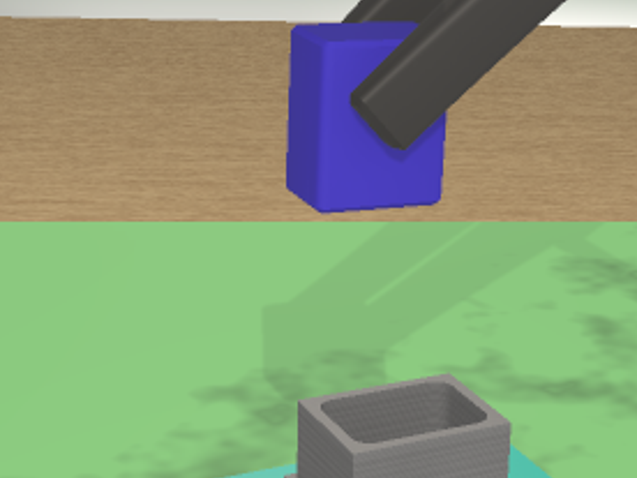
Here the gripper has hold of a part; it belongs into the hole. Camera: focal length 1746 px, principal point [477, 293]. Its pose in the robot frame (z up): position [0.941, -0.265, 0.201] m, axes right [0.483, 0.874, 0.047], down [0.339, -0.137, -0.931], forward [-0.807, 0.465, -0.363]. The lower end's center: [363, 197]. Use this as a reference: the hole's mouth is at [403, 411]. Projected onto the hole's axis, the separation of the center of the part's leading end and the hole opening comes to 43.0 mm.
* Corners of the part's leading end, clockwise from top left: [288, 190], [402, 182], [437, 204], [320, 213]
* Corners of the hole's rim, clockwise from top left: [314, 402], [444, 379], [494, 419], [359, 446]
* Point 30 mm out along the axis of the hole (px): [408, 266]
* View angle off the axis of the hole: 65°
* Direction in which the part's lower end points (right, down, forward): [-0.07, 0.94, 0.33]
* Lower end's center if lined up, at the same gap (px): [411, 201]
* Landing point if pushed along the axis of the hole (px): [357, 407]
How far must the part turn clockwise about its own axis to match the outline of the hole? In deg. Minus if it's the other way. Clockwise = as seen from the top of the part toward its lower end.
-1
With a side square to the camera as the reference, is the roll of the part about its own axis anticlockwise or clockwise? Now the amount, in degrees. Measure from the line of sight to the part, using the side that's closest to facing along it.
25° anticlockwise
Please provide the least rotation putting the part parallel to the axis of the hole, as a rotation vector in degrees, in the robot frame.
[2, 1, 0]
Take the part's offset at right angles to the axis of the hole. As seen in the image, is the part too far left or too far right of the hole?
Too far left
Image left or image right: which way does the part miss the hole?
Image left
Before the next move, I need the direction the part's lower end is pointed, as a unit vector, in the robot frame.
[0.02, -0.04, -1.00]
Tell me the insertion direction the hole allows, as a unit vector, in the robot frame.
[0.00, 0.00, -1.00]
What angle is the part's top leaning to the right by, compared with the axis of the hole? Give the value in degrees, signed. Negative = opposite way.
1
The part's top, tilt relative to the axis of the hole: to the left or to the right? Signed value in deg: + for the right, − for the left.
1
